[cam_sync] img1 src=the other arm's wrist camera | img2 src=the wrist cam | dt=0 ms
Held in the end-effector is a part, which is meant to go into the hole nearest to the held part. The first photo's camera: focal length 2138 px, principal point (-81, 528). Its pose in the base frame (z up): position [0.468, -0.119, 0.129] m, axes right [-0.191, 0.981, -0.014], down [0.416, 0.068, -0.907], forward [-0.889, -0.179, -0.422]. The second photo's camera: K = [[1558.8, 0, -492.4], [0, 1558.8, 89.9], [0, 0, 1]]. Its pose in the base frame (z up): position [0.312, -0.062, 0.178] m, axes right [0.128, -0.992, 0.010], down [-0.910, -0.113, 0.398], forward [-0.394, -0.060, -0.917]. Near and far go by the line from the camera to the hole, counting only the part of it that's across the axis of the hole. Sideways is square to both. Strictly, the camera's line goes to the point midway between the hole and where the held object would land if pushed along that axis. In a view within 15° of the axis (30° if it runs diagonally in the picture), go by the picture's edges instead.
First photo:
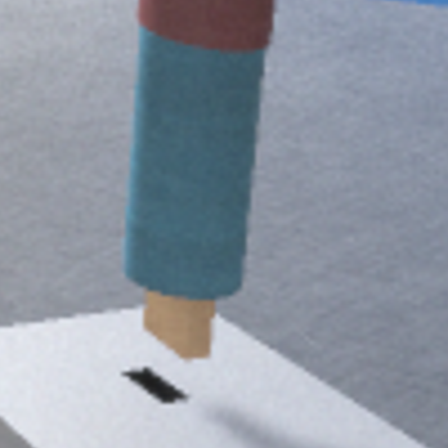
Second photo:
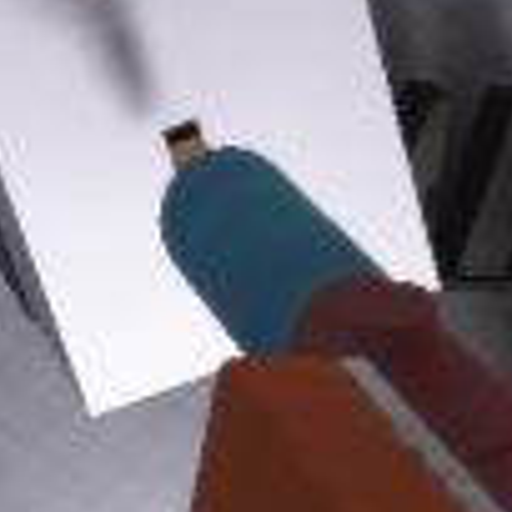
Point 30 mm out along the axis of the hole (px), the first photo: (165, 103)
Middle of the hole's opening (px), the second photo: (193, 168)
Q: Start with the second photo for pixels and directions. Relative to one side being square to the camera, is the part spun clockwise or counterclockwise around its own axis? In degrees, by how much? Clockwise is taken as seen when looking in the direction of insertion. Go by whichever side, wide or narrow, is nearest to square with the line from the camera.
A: Clockwise, 19°
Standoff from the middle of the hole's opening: 5.1 mm
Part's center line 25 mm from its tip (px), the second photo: (320, 324)
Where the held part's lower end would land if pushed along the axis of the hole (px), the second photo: (174, 159)
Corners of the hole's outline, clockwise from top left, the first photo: (120, 372), (148, 367), (191, 399), (162, 403)
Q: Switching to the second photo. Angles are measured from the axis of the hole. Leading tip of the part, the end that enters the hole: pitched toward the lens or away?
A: Away
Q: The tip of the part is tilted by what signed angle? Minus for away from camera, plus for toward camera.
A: -3°
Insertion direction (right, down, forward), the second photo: [-0.01, -0.40, 0.92]
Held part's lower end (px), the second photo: (196, 184)
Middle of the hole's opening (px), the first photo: (155, 385)
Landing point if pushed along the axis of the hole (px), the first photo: (174, 388)
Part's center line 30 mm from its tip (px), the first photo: (200, 57)
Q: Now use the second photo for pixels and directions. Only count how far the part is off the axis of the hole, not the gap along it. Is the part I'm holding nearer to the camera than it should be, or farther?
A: It's nearer than it should be.
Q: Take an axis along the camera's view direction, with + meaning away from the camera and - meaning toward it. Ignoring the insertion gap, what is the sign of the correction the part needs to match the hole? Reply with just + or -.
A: +
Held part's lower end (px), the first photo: (176, 343)
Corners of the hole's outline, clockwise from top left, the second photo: (161, 131), (196, 117), (224, 203), (189, 217)
